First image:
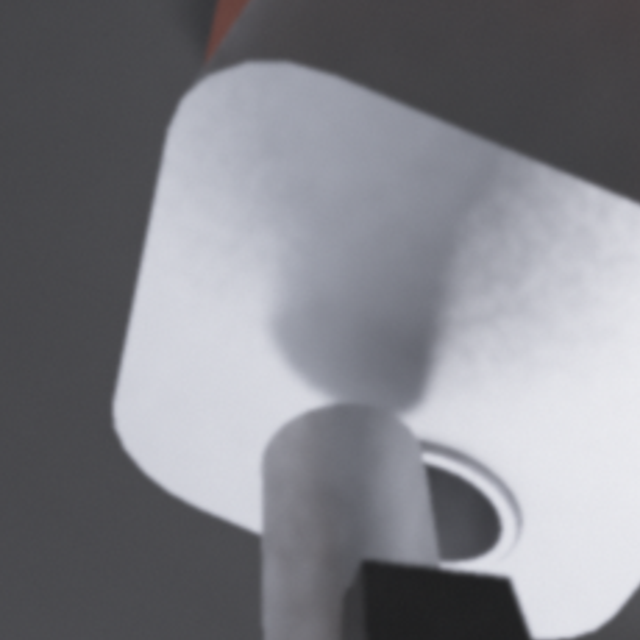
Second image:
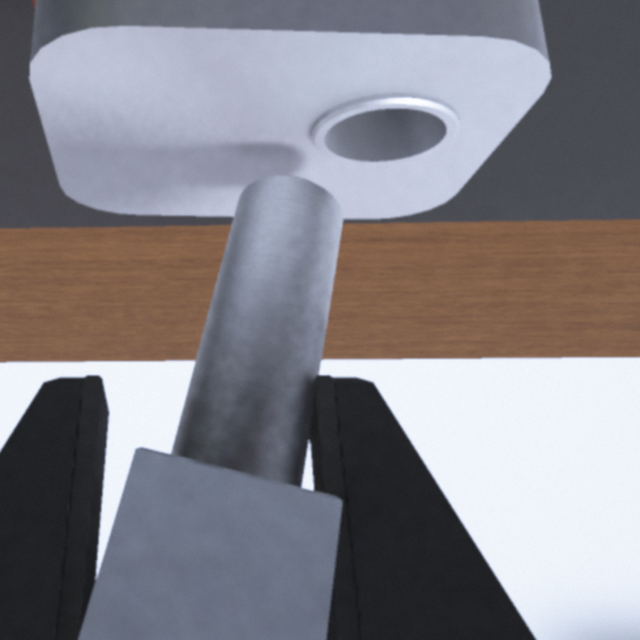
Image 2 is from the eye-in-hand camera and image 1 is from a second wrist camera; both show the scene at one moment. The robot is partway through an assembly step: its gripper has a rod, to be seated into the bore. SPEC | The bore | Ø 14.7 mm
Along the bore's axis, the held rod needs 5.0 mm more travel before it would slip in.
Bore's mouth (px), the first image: [425, 512]
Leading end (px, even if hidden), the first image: [341, 451]
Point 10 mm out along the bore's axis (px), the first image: [394, 600]
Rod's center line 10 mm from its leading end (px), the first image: [348, 535]
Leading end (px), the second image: [292, 202]
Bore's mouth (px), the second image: [384, 136]
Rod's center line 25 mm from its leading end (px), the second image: [257, 368]
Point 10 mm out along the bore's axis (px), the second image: [391, 213]
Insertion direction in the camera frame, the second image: [0.00, -0.92, 0.38]
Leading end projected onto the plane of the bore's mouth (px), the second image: [290, 166]
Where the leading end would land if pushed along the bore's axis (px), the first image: [358, 408]

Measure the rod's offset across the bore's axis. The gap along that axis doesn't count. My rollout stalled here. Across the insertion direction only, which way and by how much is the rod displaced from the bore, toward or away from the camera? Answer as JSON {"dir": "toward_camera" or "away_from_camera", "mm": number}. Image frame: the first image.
{"dir": "toward_camera", "mm": 10.7}

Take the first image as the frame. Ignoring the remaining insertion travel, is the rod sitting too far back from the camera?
No.

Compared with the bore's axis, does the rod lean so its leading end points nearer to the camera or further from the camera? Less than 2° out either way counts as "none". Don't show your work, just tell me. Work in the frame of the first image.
Further

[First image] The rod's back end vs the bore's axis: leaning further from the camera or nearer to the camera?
Nearer
